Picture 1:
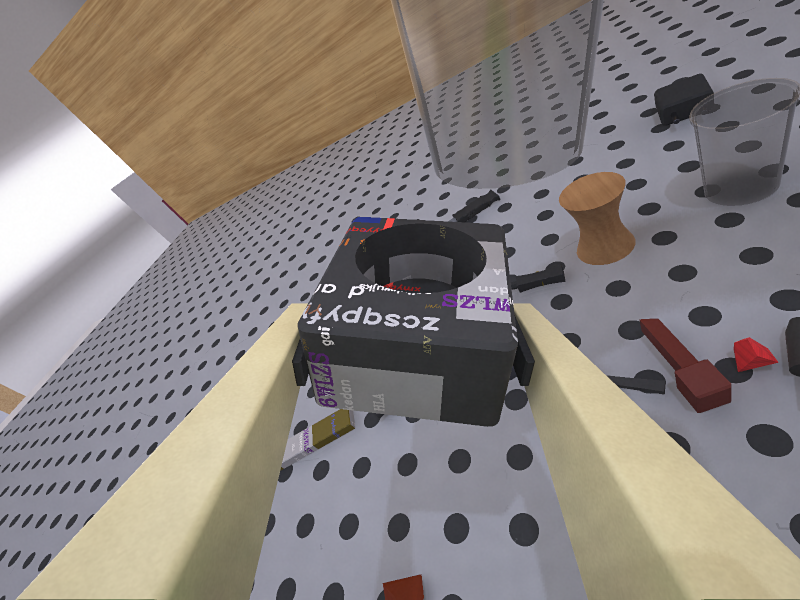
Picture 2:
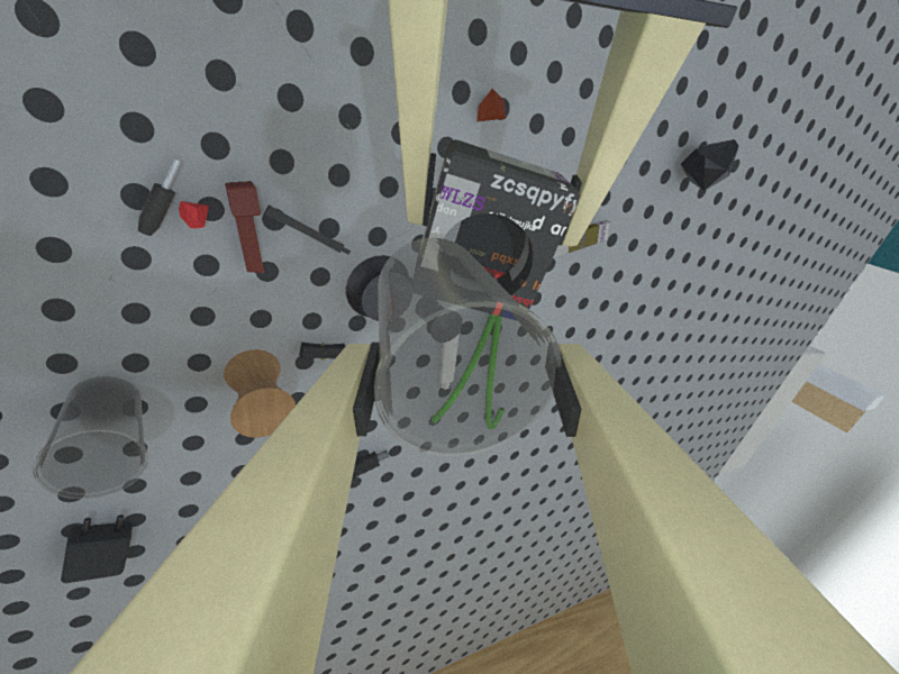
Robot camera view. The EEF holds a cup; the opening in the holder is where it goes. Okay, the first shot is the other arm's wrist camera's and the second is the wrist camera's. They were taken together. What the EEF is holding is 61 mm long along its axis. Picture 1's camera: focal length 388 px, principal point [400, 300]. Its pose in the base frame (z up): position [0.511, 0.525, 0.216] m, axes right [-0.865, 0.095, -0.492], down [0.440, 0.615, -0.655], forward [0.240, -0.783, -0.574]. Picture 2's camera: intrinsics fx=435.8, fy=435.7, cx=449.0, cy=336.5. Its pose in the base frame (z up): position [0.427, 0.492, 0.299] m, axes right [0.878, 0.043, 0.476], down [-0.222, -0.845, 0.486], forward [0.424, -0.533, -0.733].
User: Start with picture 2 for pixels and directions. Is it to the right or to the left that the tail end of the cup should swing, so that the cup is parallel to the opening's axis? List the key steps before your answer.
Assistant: Tip at [430, 288]
50 mm back along its center line: [461, 363]
If it were straight, that would be at [422, 366]
The difference has a component of 39.0 px to the right
At about 3.57 px/mm, that's 39.0 / 3.57 = 10.9 mm
Its tail end leans asin(10.9 / 50) = 13° that way, so its tip points to the left
=> Left
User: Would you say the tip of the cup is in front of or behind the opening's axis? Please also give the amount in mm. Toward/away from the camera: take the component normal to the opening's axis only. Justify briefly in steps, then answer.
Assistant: Picture 2: tip at [430, 288], opening at [485, 260]
Picture 1: tip at [504, 154], opening at [420, 253]
Let g be the gap along the axis, d the offset away from picture 2's camera, and s the offset to the right in picture 2
s ≈ -22.6 mm
In picture 2 it looks 6.2 mm out along the axis: 0.39 g + 0.91 d + 0.14 s = 6.2
In picture 1 it looks 27.3 mm out along the axis: 0.85 g + 0.51 d - 0.12 s = 27.3
Solving: g = 30.6 mm, d = -2.8 mm
=> In front, 2.8 mm
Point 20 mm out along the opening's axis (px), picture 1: [421, 194]
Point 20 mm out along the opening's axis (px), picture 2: [488, 280]
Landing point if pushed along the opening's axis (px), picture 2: [433, 257]
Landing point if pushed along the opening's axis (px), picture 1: [490, 250]
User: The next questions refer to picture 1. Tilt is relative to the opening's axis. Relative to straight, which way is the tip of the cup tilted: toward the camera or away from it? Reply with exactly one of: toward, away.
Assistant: away
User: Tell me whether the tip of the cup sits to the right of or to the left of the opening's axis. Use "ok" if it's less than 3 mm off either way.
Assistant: Right
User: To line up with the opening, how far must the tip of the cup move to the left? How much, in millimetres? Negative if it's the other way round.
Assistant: 22.1
